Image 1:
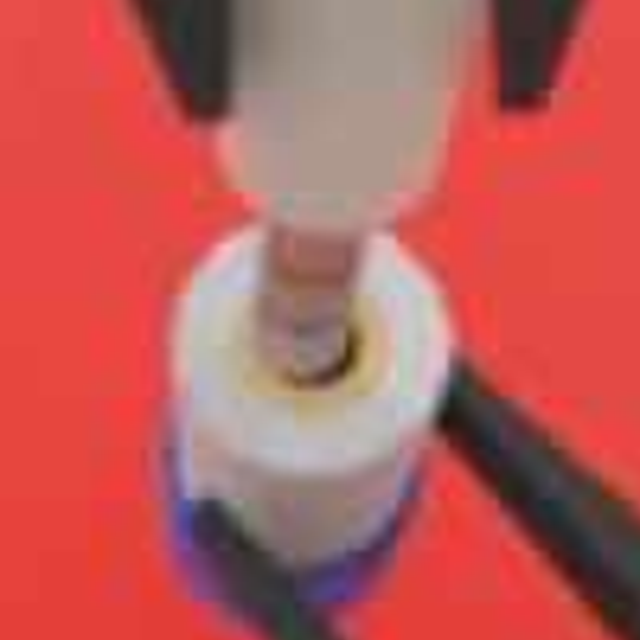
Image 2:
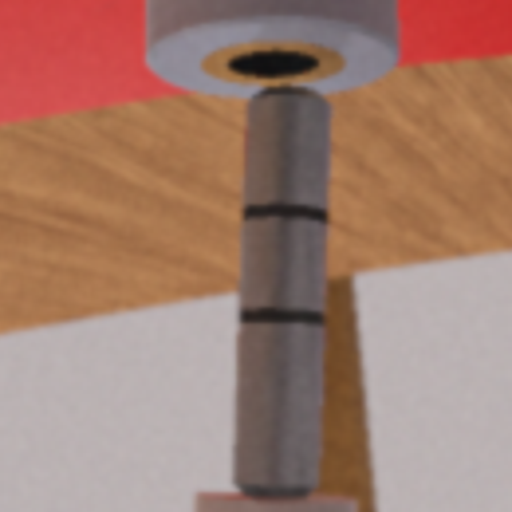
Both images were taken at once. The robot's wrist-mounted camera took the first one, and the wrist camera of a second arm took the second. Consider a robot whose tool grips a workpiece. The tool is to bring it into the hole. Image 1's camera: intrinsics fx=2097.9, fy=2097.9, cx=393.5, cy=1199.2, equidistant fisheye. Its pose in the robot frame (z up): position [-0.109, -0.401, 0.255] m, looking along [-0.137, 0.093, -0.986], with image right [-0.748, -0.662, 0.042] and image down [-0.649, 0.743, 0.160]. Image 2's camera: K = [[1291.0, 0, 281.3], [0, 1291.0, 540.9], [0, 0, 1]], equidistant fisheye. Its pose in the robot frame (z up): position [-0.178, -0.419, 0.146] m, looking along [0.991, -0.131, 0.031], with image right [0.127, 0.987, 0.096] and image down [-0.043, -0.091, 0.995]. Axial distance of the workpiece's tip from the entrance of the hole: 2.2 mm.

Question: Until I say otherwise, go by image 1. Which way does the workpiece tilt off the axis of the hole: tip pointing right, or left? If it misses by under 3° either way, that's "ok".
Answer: ok
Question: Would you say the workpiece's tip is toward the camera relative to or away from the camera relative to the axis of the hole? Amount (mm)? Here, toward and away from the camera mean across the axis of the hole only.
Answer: Toward, 0.7 mm
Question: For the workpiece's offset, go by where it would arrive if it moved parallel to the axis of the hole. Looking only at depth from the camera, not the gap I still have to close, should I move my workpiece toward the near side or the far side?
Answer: Toward the far side.
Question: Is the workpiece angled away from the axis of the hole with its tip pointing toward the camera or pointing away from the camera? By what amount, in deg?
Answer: Toward, 4°
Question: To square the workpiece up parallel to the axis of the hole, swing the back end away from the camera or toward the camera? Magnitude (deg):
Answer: Toward, 4°
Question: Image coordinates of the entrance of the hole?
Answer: (312, 341)
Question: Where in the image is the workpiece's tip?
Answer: (298, 338)
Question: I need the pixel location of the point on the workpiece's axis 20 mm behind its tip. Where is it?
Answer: (318, 213)
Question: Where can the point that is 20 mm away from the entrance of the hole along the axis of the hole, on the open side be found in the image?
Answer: (329, 239)
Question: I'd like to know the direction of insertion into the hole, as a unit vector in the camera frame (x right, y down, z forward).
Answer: [-0.09, -0.09, 0.99]
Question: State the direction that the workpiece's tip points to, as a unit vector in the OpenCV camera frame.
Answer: [-0.10, -0.03, 0.99]
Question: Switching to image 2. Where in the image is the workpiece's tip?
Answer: (289, 93)
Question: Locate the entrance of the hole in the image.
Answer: (273, 64)
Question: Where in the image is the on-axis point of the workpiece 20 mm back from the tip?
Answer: (279, 359)
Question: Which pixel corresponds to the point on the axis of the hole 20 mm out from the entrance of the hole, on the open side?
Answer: (278, 328)
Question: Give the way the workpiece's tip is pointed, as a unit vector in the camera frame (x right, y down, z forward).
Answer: [0.04, -1.00, -0.09]
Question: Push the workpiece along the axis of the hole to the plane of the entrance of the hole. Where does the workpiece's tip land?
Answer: (289, 64)
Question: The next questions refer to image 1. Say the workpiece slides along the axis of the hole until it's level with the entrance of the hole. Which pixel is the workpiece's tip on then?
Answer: (296, 348)
